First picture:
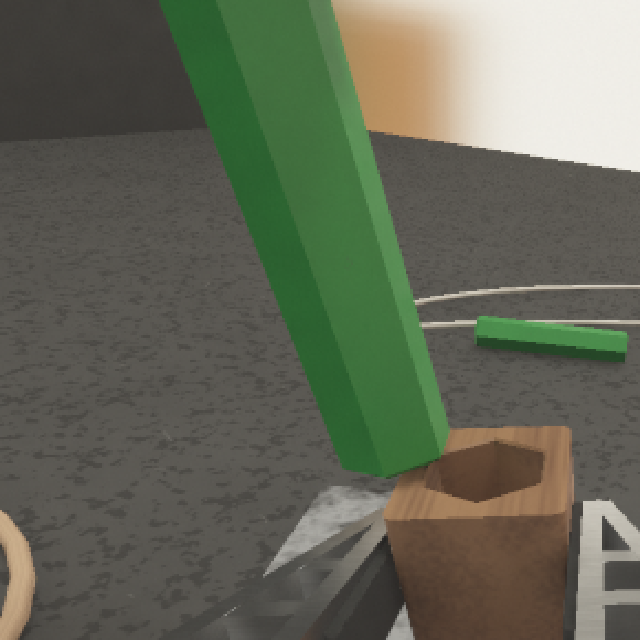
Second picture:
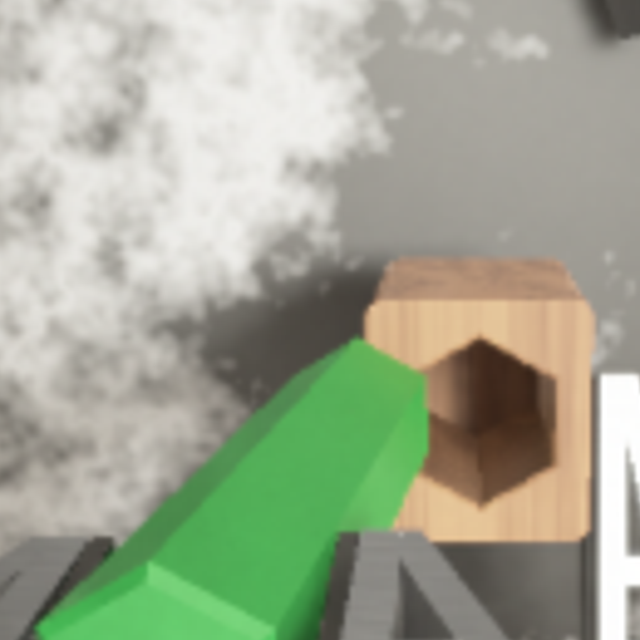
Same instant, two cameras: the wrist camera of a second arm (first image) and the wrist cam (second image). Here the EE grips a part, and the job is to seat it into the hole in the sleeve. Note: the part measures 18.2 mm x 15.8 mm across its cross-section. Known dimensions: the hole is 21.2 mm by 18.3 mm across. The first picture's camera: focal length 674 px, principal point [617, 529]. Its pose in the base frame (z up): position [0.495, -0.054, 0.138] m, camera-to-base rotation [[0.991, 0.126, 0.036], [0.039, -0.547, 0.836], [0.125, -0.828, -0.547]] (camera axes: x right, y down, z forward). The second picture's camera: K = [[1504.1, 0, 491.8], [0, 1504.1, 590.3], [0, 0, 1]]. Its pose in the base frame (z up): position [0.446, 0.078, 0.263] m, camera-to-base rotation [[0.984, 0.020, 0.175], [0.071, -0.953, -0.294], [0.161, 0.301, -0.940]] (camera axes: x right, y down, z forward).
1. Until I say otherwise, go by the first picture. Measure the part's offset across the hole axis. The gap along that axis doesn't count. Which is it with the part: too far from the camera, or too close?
Too far from the camera, 5.5 mm.
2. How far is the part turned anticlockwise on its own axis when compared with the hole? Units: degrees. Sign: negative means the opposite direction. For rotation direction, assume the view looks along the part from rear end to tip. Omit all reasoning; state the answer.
+0.9
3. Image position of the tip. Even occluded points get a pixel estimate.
[399, 454]
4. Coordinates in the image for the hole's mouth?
[486, 467]
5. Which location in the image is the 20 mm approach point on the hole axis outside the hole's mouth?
[469, 347]
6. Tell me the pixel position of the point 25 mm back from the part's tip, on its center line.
[348, 300]
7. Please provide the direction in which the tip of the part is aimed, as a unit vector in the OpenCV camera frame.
[0.11, 0.81, 0.57]
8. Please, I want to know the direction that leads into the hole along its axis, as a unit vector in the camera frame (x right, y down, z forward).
[0.01, 0.83, 0.56]
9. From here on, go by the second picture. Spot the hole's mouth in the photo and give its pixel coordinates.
[480, 423]
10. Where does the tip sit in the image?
[362, 411]
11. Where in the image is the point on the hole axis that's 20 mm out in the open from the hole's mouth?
[482, 461]
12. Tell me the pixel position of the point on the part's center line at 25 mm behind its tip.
[326, 462]
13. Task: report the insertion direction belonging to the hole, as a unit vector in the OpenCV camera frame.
[-0.02, -0.31, 0.95]
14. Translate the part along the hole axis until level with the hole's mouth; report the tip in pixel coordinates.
[363, 408]
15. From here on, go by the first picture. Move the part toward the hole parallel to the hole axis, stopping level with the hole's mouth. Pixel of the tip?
[401, 464]
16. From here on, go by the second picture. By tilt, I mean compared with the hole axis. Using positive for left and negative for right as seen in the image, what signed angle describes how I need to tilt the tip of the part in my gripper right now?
5.3°
